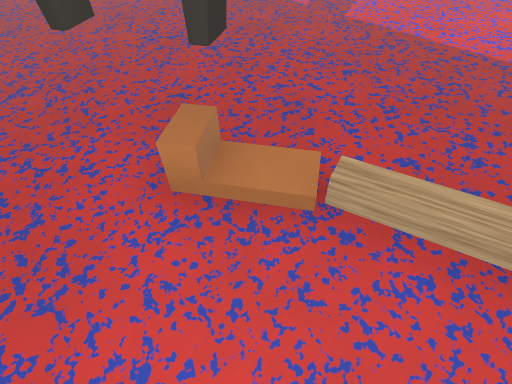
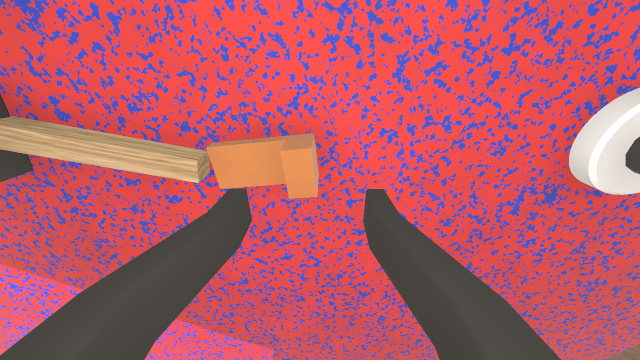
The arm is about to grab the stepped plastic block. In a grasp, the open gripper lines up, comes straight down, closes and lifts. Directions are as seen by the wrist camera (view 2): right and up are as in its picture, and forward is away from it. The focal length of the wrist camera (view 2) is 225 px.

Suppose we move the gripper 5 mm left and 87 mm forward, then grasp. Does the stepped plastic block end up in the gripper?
No

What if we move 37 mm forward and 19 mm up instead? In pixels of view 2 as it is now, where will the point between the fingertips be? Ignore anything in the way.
(309, 173)

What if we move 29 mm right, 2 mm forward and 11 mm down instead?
(361, 226)
